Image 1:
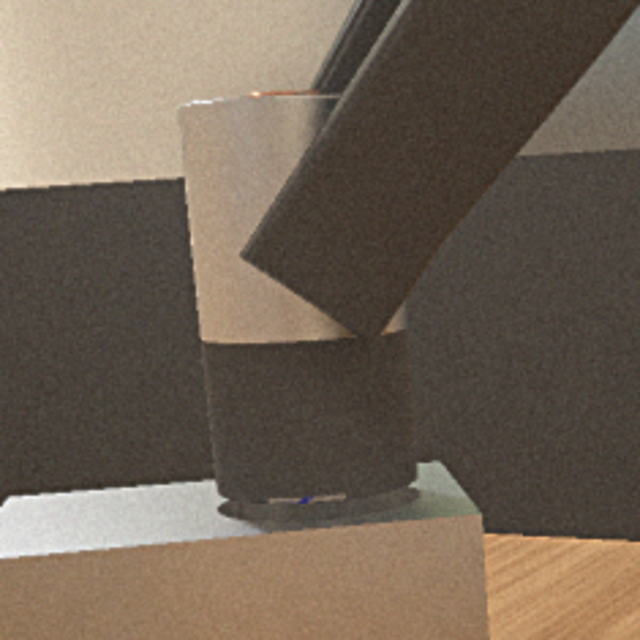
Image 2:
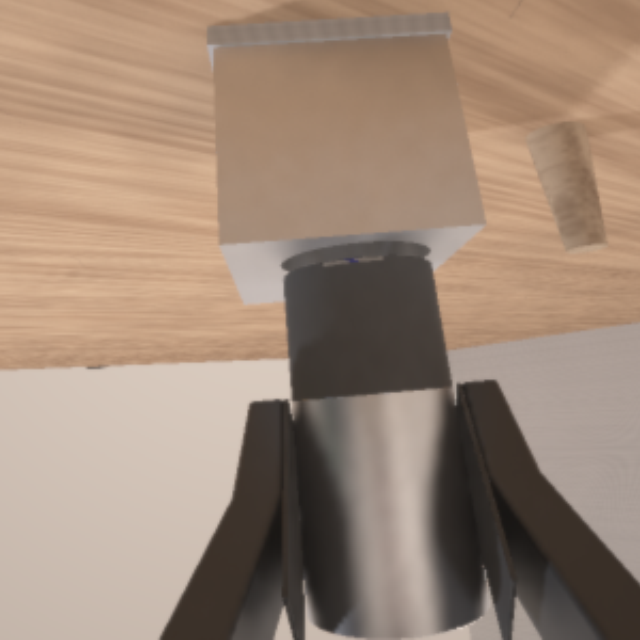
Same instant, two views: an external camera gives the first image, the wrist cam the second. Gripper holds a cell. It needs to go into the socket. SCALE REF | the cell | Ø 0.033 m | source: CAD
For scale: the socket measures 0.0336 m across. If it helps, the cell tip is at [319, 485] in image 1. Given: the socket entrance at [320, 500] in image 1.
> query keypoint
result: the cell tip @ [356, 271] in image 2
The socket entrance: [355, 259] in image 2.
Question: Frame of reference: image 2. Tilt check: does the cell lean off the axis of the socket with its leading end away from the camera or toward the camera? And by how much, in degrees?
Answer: 0.0°
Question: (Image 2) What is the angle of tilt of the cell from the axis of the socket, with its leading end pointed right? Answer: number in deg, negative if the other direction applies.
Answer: 0.0
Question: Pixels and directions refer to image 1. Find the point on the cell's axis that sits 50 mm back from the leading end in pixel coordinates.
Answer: [291, 174]
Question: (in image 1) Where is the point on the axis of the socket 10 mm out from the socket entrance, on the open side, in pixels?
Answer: [315, 440]
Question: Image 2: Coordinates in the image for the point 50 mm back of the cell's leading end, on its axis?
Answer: [388, 537]
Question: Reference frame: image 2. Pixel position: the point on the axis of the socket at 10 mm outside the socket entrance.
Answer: [360, 305]
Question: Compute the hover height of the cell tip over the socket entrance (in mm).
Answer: 3 mm
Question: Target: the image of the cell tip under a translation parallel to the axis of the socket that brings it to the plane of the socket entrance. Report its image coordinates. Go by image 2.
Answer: [355, 259]
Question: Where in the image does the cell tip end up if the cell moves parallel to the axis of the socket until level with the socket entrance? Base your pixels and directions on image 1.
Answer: [320, 500]
